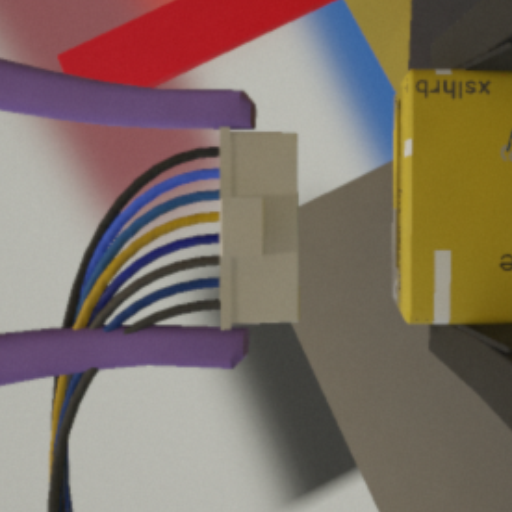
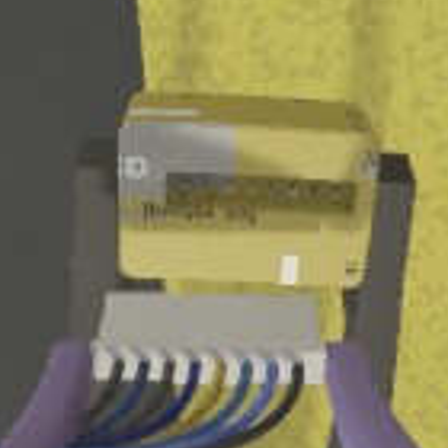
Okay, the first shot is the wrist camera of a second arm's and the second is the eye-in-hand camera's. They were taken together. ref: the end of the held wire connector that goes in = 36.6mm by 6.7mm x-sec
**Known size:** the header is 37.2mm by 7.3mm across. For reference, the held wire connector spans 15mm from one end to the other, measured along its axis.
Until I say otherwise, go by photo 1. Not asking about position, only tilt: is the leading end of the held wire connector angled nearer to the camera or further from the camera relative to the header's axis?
further
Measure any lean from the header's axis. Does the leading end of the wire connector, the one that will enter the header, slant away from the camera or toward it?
away
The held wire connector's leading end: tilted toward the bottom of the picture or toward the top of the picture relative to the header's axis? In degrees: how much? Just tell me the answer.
up, 1.1 degrees
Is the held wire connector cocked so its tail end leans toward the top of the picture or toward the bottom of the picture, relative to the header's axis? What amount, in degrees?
down, 1.1 degrees
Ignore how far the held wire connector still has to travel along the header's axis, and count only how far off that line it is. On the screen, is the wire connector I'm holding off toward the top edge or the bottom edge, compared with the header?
bottom
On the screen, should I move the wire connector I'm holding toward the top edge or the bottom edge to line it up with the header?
top
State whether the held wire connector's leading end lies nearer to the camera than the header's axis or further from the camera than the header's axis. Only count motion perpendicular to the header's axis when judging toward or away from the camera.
nearer
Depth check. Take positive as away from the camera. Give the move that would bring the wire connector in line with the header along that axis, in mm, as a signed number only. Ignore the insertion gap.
+14
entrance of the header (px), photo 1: (398, 184)
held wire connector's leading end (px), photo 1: (296, 226)
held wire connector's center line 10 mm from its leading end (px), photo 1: (245, 226)
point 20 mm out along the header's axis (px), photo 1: (307, 183)
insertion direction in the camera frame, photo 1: [1.00, 0.01, 0.04]
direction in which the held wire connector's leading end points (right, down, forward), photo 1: [0.98, 0.00, 0.22]
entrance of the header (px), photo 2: (261, 193)
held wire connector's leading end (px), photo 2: (211, 308)
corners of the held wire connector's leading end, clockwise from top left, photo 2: (107, 291), (316, 295), (313, 324), (110, 320)
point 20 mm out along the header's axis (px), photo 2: (266, 236)
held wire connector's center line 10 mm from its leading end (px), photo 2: (209, 345)
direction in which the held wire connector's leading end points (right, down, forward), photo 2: [0.04, -0.68, 0.73]
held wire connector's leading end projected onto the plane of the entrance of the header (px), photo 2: (212, 255)
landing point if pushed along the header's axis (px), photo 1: (404, 227)
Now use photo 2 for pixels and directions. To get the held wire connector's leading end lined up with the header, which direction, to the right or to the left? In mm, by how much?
right, 10 mm
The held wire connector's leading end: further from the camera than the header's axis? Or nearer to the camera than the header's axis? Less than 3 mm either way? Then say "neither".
further
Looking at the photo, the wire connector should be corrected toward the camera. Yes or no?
Yes
